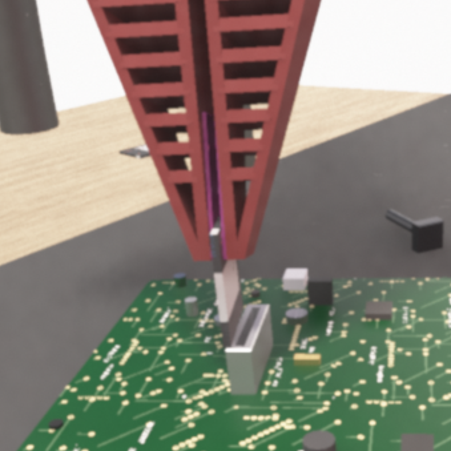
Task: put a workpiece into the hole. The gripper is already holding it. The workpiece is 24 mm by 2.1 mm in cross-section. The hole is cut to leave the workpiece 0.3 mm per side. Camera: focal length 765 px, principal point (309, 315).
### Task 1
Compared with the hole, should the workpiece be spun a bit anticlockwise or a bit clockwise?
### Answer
clockwise
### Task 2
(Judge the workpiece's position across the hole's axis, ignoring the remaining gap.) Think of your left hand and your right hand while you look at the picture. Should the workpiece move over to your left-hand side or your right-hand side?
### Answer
It should move over to the right-hand side.
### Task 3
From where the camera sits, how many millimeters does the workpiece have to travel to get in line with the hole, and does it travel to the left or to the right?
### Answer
4 mm, to the right
